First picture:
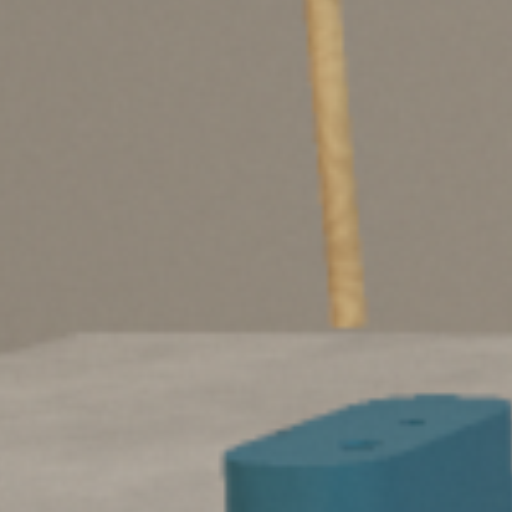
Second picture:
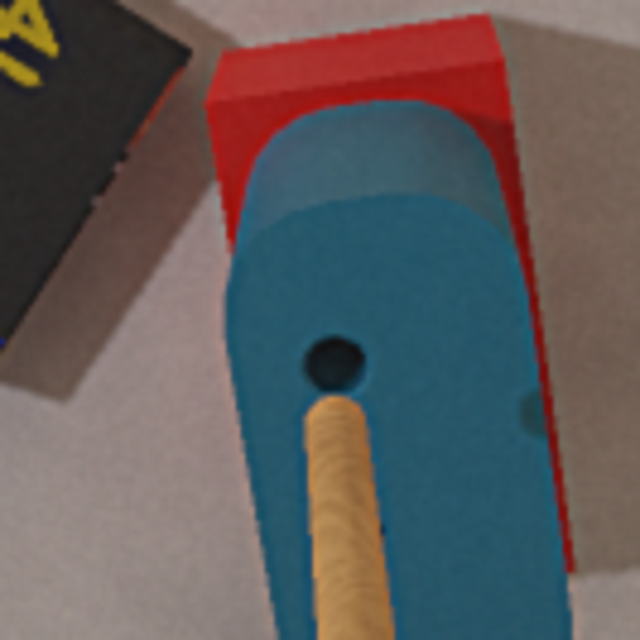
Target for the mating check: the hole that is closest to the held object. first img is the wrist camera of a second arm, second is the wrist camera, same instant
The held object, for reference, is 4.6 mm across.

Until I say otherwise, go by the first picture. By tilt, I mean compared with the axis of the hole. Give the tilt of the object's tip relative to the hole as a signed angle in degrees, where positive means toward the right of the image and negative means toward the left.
+1.9°

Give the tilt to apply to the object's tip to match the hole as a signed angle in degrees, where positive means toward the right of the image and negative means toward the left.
-1.9°
